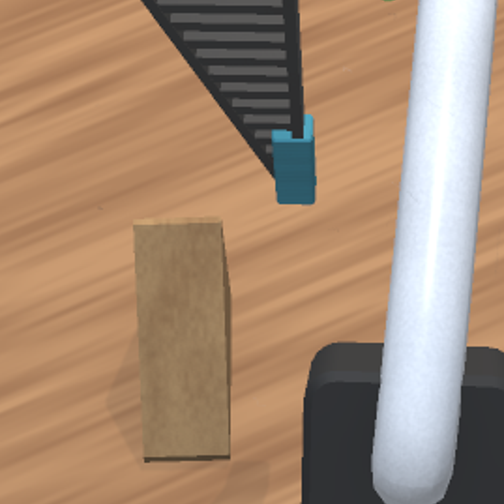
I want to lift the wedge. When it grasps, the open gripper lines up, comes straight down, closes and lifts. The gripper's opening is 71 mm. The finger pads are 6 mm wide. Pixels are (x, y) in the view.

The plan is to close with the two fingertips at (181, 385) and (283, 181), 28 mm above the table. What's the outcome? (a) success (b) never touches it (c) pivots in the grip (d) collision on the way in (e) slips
e
